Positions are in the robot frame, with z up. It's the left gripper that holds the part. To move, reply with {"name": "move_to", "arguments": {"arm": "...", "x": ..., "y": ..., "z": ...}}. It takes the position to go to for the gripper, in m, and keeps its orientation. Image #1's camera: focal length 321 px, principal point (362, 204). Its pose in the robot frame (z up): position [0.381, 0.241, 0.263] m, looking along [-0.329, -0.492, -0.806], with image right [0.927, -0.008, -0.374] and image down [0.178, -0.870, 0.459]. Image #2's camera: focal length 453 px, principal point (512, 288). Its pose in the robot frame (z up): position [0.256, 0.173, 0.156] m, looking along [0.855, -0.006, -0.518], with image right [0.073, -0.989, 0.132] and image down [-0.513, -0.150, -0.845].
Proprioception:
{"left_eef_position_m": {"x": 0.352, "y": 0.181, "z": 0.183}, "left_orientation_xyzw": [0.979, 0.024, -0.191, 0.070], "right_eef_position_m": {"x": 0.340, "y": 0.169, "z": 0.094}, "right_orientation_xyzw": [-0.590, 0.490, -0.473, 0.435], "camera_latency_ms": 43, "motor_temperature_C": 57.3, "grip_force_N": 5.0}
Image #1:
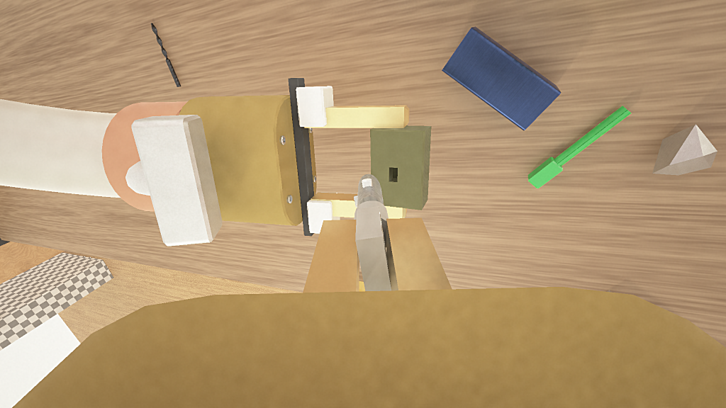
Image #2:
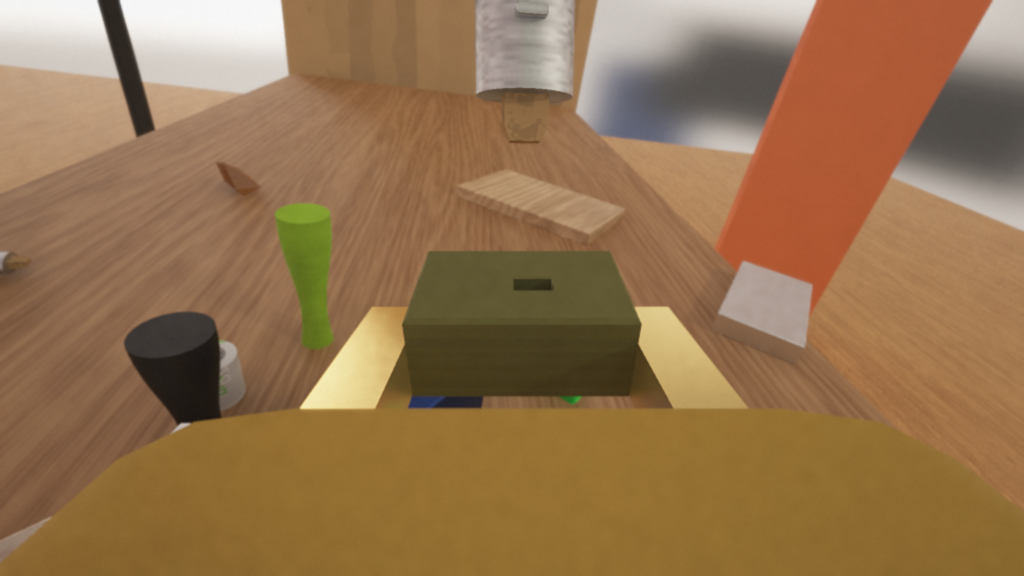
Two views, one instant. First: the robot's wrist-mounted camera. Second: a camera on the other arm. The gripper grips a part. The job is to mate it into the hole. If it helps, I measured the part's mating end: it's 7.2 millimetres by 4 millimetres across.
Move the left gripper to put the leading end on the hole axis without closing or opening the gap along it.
{"name": "move_to", "arguments": {"arm": "left", "x": 0.355, "y": 0.179, "z": 0.183}}

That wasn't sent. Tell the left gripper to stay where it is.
{"name": "move_to", "arguments": {"arm": "left", "x": 0.352, "y": 0.181, "z": 0.183}}

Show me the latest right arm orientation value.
[-0.590, 0.490, -0.473, 0.435]
